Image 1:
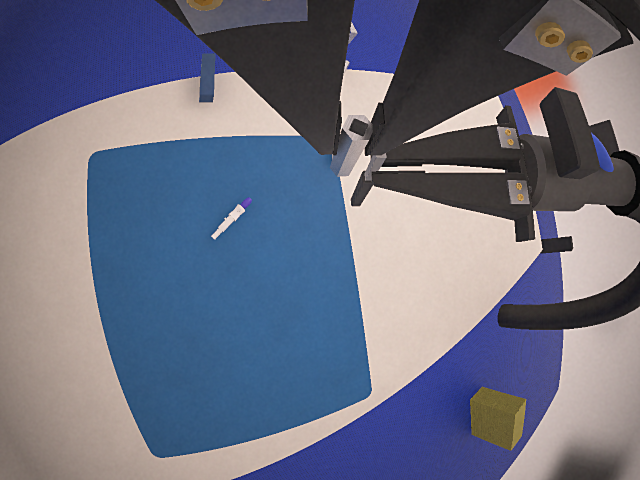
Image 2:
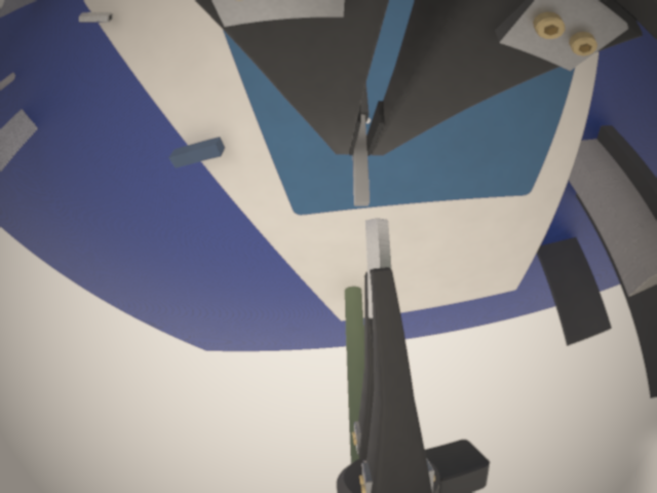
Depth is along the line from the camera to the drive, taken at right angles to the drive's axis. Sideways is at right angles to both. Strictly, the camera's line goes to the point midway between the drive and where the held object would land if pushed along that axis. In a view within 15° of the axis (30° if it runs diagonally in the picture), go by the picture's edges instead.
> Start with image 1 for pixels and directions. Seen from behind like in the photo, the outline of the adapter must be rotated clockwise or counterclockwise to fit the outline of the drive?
counterclockwise
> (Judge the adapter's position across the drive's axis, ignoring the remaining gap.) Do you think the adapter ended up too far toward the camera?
Yes
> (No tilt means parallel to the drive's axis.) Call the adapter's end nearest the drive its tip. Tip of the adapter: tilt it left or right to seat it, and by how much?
Right by 5°
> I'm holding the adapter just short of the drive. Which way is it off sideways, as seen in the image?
Left.
